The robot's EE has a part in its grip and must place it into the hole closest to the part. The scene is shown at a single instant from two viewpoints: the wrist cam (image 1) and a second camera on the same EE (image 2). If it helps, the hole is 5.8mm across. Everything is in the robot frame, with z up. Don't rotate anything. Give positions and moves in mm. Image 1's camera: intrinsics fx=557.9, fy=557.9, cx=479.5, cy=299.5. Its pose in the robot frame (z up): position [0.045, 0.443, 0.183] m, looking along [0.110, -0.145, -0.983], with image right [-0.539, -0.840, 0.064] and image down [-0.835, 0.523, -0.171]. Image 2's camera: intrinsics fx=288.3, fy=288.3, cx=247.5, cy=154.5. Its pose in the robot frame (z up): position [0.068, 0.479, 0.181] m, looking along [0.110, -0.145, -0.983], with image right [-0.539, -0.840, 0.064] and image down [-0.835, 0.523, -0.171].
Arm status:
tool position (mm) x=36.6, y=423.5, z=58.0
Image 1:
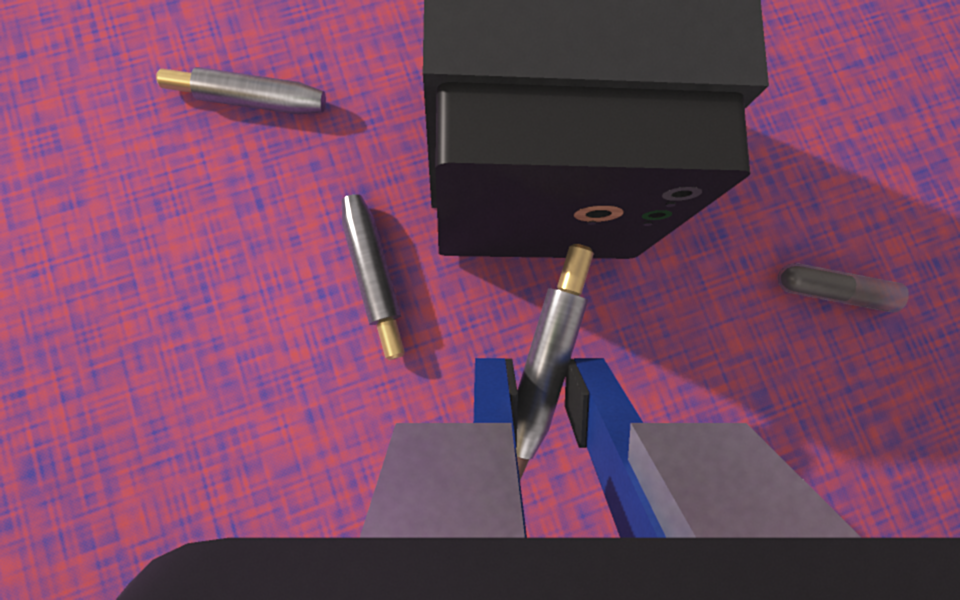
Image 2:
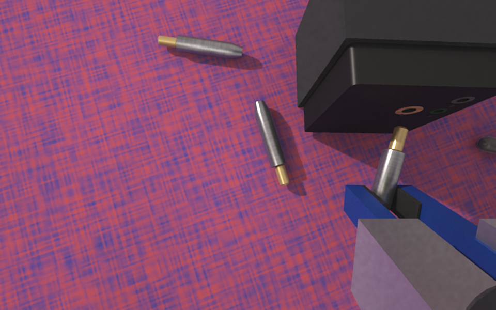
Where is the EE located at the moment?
x=36.6, y=423.5, z=58.0
